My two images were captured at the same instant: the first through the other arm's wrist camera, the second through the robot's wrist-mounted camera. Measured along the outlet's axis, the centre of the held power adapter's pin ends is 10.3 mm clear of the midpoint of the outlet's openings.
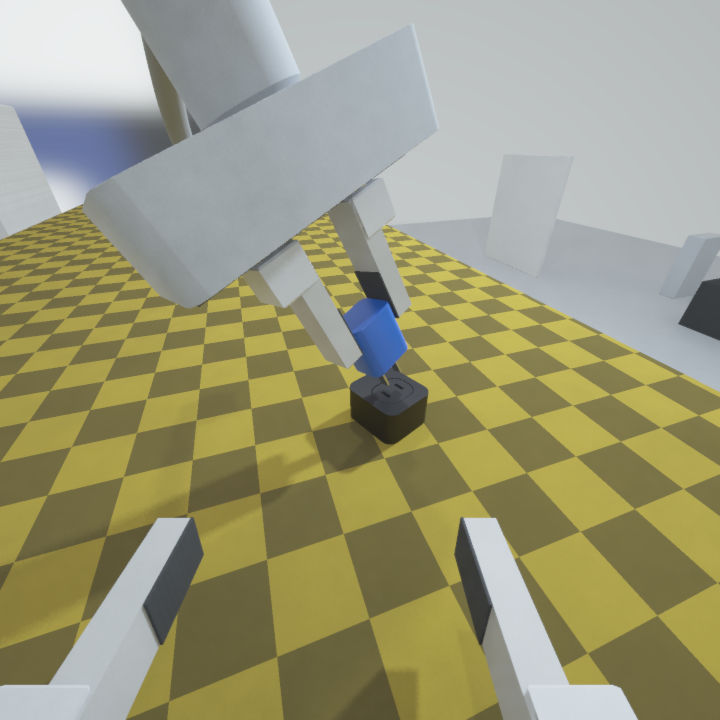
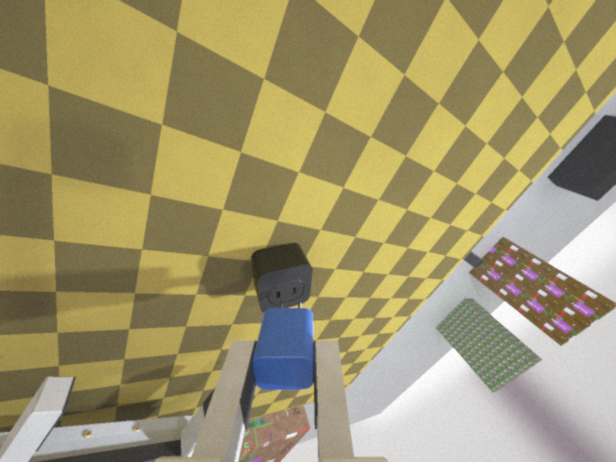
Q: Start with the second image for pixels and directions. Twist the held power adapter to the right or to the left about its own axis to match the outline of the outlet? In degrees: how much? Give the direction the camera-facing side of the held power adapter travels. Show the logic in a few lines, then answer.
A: Across its tip, its midline runs from (280,303) to (300,303)
Matched to the outlet, that would run from (280,302) to (300,303)
So it's rolled about 1° to the left
Answer: Right, 1°
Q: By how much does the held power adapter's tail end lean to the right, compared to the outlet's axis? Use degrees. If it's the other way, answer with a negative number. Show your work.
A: Tip at (290,303)
50 mm back along its center line: (283,370)
If it were straight, that would be at (318,374)
The difference has a component of 29.5 px to the left
At about 1.93 px/mm, that's 29.5 / 1.93 = 15.3 mm
Its tail end leans asin(15.3 / 50) = 18° that way, so its tip points to the right
Answer: -18
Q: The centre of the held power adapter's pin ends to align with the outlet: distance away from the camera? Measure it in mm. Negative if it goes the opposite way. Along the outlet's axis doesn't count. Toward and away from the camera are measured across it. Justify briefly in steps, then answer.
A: The second image: tip at (290,303), outlet at (286,292)
The first image: tip at (391,377), outlet at (392,390)
Let g be the gap along the axis, d the offset away from the second image's camera, and s the offset to the right in the second image
s ≈ 0.0 mm
In the second image it looks 7.6 mm out along the axis: 0.79 g + 0.61 d = 7.6
In the first image it looks 8.4 mm out along the axis: 0.79 g - 0.29 d + 0.55 s = 8.4
Solving: g = 10.3 mm, d = -0.9 mm
Answer: 0.9
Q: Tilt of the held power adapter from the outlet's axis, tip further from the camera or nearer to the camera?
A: Further
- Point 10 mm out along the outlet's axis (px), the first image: (393,378)
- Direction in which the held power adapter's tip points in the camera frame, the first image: [0.41, 0.71, 0.57]
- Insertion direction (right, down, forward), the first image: [0.01, 0.84, 0.55]
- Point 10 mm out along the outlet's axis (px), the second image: (290,303)
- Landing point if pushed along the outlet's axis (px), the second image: (286,292)
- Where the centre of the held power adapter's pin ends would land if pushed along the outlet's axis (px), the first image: (391,389)
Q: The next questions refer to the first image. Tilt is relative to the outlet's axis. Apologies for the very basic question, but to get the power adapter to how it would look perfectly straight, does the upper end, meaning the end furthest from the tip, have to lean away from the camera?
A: Yes
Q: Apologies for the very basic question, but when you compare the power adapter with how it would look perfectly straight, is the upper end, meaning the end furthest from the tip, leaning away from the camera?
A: No
